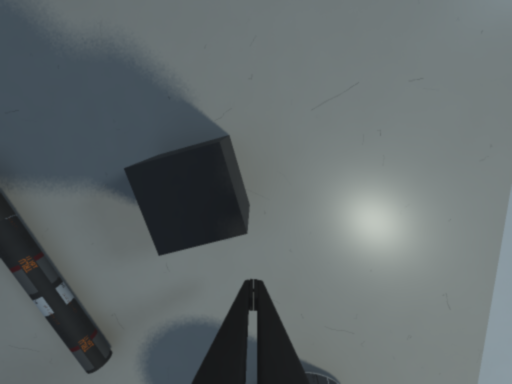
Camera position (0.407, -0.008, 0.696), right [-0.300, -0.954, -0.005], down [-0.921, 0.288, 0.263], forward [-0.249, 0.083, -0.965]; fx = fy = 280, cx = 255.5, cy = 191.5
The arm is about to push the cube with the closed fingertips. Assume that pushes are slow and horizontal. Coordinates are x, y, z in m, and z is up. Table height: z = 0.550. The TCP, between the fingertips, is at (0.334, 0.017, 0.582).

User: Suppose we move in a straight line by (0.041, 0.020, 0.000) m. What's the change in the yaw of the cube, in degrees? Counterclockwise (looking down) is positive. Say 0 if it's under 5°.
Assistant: -22
